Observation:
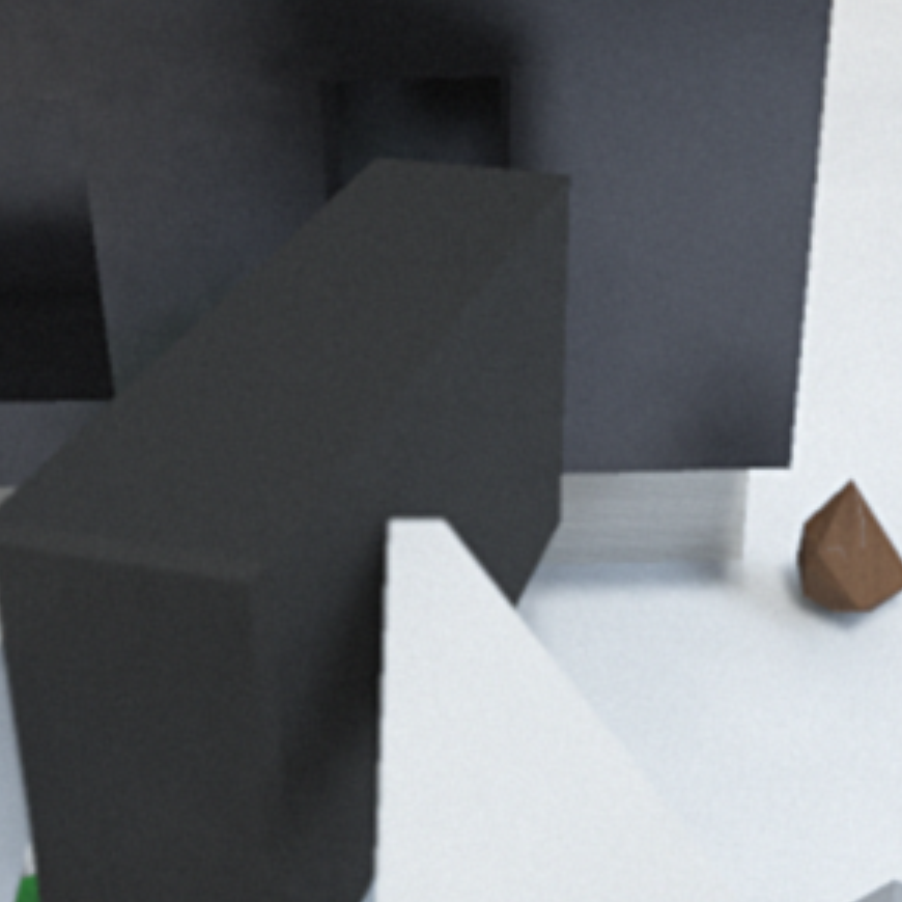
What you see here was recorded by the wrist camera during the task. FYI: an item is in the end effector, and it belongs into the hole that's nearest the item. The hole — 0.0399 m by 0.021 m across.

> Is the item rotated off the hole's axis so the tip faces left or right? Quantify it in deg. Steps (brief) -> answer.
Tip at (474, 342)
50 mm back along its center line: (306, 571)
If it were straight, that would be at (488, 606)
The difference has a component of 181.4 px left
At about 12.05 px/mm, that's 181.4 / 12.05 = 15.1 mm
Its tail end leans asin(15.1 / 50) = 18° that way, so its tip points right
So: Right, 18 deg
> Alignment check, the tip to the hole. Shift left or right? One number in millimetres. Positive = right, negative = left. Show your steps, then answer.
Tip at (474, 342), hole at (419, 248)
Gap along the axis ≈ 20.9 mm
Pushed straight in, it lands at (470, 263)
Its miss has a component of 50.6 px right
Scale that way ≈ 8.66 px/mm
Offset = 50.6 / 8.66 = 5.8 mm
So: -5.8
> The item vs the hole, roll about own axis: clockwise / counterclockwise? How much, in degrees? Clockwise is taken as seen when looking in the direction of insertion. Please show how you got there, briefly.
Across its tip, its midline runs from (393, 333) to (558, 352)
Matched to the hole, that would run from (393, 334) to (558, 351)
So it's rolled about 0°
So: 0 deg
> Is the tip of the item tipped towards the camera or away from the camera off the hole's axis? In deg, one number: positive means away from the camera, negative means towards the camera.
3
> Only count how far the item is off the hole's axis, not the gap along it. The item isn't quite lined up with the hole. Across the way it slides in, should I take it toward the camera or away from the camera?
toward
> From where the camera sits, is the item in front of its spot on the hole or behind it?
behind
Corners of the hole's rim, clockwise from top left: (318, 81), (510, 75), (511, 400), (338, 404)
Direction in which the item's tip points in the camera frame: [0.30, -0.47, 0.83]
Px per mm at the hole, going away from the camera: 8.1
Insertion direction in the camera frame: [0.00, -0.53, 0.85]
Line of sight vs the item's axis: 28 deg
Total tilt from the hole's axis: 18 deg
